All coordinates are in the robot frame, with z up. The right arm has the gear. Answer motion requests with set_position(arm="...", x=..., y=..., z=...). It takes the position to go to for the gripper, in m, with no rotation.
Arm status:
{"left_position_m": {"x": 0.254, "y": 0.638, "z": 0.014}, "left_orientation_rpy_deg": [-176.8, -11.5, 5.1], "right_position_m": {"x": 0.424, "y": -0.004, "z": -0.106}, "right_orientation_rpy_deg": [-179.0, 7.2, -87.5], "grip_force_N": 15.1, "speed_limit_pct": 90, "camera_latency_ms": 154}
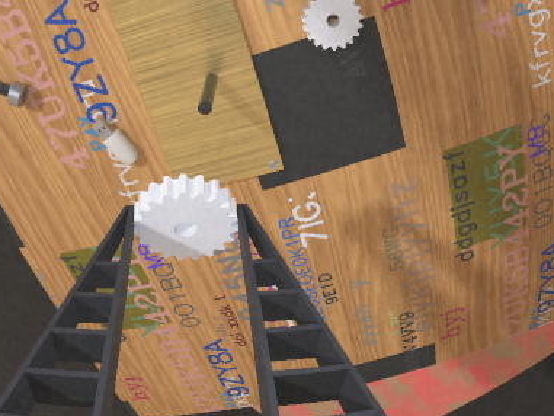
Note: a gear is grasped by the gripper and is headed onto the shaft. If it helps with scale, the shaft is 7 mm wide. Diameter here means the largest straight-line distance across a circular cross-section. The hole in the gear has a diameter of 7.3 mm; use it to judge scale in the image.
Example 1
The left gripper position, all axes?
{"x": 0.254, "y": 0.638, "z": 0.014}
